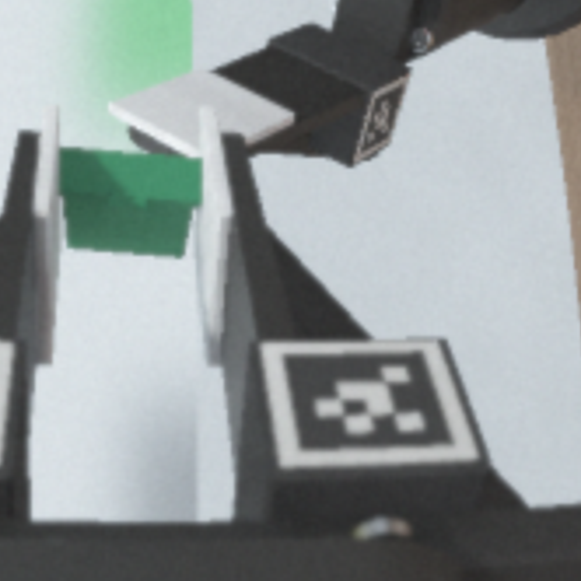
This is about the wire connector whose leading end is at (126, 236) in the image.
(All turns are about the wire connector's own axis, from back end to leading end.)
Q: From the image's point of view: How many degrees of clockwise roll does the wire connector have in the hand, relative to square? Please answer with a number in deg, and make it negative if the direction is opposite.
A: 5

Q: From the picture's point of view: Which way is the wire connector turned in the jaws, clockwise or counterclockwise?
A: clockwise

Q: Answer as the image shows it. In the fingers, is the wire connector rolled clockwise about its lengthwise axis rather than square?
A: yes

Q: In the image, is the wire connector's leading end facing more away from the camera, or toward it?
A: away
